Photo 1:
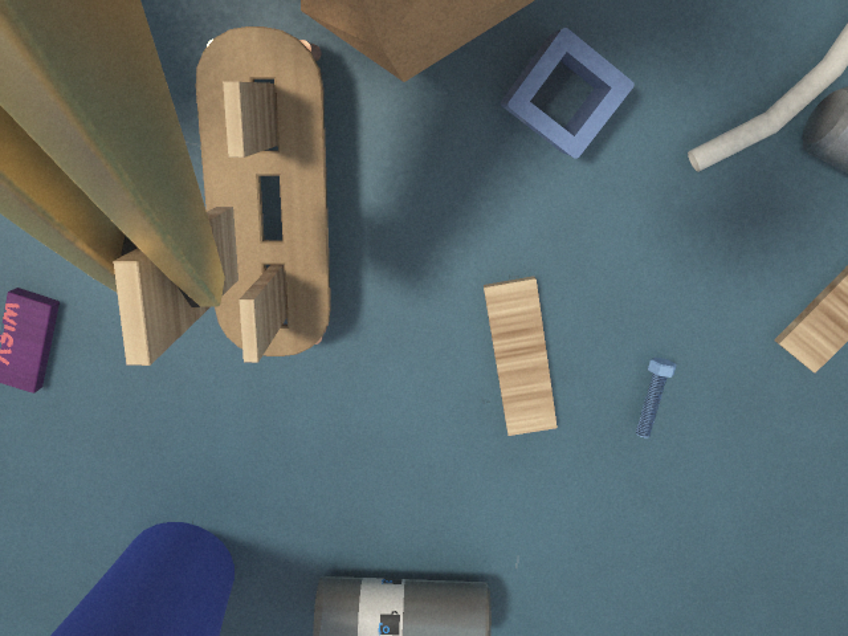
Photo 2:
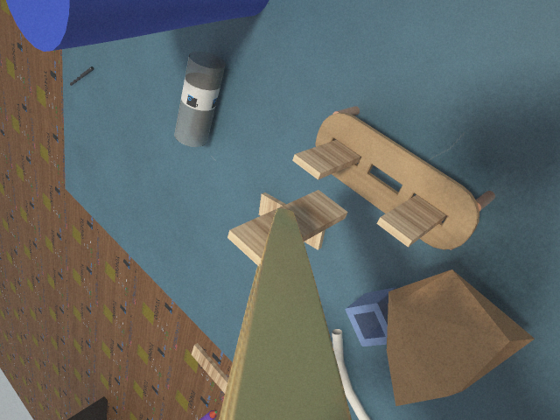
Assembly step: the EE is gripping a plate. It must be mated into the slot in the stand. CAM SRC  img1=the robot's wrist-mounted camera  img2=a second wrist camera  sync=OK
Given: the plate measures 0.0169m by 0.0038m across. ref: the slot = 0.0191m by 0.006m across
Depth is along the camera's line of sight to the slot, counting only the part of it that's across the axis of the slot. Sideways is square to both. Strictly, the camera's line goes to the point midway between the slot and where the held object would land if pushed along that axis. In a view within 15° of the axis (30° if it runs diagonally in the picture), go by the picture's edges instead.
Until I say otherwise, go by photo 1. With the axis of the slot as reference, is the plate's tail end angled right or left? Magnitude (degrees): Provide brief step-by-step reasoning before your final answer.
Tip at [228, 243]
50 mm back along its center line: [141, 307]
If it were straight, that would be at [142, 308]
The difference has a component of 1.1 px left
At about 6.24 px/mm, that's 1.1 / 6.24 = 0.2 mm
Its tail end leans asin(0.2 / 50) = 0° that way
Final answer: 0°
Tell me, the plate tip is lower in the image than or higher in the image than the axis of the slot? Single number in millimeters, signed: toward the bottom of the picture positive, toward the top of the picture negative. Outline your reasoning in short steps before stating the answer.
Tip at [228, 243], slot at [270, 209]
Gap along the axis ≈ 43.7 mm
Pushed straight in, it lands at [269, 212]
Its miss has a component of 2.8 px toward the bottom of the picture
Scale that way ≈ 3.5 px/mm
Offset = 2.8 / 3.5 = 0.8 mm
Final answer: 0.8
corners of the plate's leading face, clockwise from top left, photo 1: [216, 206], [233, 206], [238, 279], [222, 279]
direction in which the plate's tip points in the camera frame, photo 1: [0.01, -0.30, 0.95]
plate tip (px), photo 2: [331, 203]
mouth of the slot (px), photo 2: [383, 179]
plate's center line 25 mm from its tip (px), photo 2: [295, 222]
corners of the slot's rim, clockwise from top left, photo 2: [371, 164], [401, 185], [396, 194], [366, 173]
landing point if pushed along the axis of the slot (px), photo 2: [382, 178]
